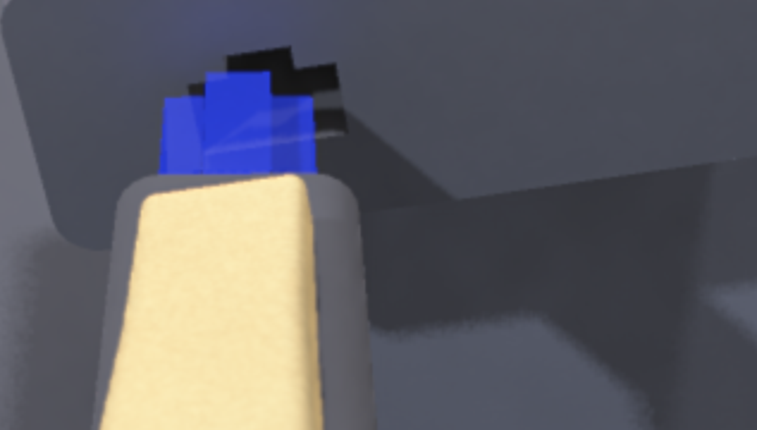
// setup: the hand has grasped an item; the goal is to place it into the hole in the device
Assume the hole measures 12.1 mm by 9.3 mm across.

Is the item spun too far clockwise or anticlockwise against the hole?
clockwise
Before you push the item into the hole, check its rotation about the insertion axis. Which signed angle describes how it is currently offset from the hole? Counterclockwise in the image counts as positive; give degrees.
-9.2°
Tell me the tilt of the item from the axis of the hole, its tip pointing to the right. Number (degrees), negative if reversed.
0.8
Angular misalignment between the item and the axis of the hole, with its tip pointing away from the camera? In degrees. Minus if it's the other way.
5.2
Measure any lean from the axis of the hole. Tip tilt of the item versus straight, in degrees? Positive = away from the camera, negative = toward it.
+5.2°
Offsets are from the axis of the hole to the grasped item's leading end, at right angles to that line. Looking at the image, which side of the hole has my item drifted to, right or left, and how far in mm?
Left, 2 mm
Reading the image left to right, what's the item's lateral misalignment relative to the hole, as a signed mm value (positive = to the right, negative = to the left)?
-2 mm
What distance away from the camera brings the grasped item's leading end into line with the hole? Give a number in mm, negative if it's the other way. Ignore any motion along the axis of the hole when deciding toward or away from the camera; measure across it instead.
0
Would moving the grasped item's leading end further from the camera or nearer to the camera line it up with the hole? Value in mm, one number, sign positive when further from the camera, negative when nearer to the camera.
0
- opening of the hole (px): (268, 109)
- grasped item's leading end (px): (239, 131)
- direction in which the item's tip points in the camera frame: [0.00, -0.40, 0.92]
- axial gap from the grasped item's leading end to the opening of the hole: 2 mm
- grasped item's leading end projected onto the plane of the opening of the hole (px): (238, 114)
